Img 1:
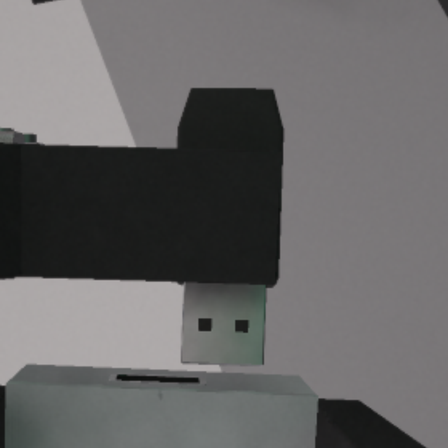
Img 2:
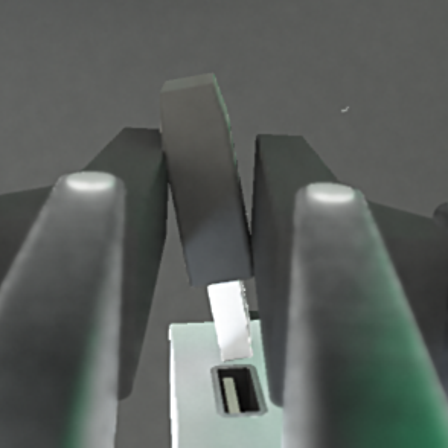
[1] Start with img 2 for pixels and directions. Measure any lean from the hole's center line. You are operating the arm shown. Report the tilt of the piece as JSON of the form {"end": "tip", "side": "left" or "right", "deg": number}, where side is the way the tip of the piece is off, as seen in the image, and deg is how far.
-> {"end": "tip", "side": "right", "deg": 10}

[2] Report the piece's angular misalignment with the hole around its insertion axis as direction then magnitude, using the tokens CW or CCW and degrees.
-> CW 5

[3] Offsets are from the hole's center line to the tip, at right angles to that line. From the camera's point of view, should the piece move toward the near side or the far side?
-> Toward the near side.
